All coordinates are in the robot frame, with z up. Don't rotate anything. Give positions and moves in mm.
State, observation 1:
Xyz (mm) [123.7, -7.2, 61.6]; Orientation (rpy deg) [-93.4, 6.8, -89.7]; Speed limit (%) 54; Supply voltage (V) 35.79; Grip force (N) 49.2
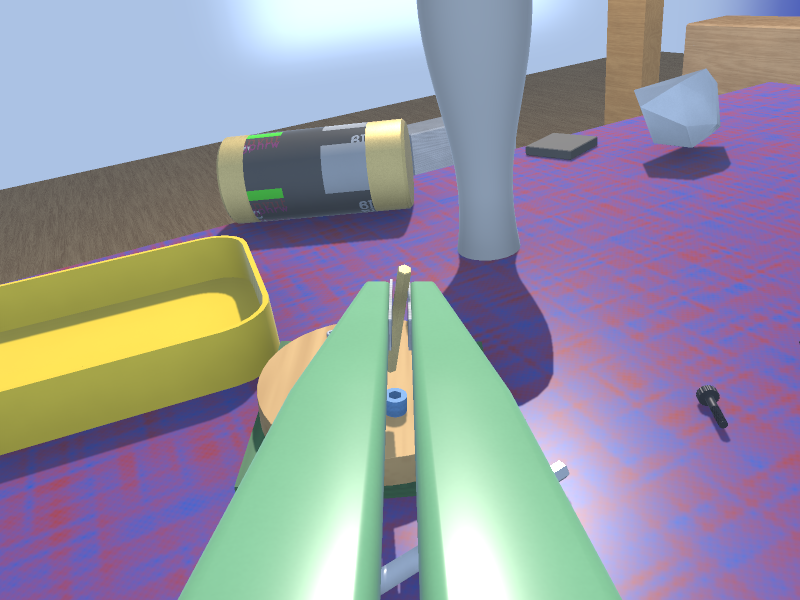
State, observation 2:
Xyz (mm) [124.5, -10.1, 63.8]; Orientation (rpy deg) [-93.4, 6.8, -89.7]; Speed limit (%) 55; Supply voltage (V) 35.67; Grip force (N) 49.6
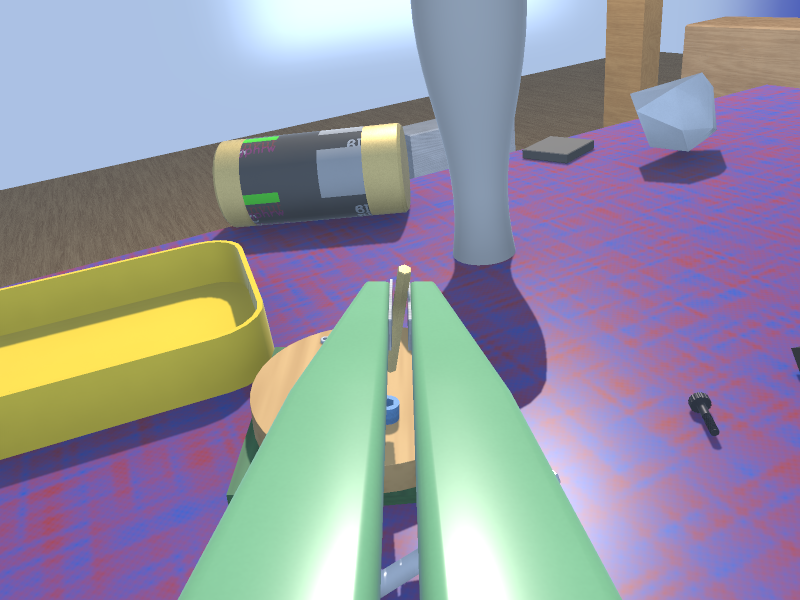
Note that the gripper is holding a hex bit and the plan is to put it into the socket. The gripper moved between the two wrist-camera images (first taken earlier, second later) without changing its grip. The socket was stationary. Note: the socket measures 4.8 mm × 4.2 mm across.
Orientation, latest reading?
[-93.4, 6.8, -89.7]
